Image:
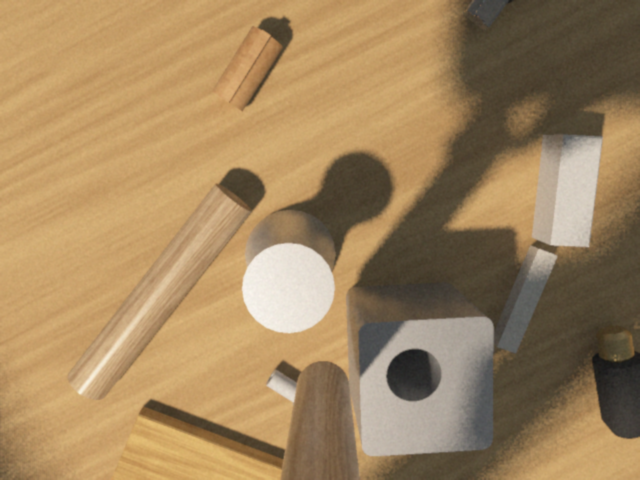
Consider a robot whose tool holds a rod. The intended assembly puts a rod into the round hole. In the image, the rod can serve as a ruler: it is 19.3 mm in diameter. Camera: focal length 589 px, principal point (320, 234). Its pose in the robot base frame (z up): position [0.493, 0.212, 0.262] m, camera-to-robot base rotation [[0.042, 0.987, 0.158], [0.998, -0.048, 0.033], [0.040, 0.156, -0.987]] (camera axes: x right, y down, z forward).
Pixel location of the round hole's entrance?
(413, 375)
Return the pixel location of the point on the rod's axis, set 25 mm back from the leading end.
(322, 410)
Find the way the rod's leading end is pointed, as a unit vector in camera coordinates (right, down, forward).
[0.01, -0.06, 1.00]
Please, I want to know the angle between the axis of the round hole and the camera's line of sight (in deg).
24.9
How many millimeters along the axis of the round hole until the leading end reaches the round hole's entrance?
3 mm
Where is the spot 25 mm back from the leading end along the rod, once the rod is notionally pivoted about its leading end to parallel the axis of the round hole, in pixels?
(326, 418)
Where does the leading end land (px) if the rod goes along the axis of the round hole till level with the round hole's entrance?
(322, 383)
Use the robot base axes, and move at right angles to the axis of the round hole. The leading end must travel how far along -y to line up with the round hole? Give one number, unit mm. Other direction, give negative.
-34
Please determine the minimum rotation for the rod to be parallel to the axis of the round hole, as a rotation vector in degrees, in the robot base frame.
[-3, 6, 0]
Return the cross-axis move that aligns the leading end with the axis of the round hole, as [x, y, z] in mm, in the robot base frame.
[-1.0, 34.2, 0.0]
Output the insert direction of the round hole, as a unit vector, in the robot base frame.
[0.00, 0.00, -1.00]
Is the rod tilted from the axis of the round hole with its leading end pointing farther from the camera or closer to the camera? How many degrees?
6.5° farther
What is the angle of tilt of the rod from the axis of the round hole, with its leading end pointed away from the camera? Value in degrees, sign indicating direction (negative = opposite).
+6.5
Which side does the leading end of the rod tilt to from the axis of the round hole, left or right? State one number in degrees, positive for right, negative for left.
+1.3
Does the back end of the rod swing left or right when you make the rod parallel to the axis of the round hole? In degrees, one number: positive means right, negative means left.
+1.3
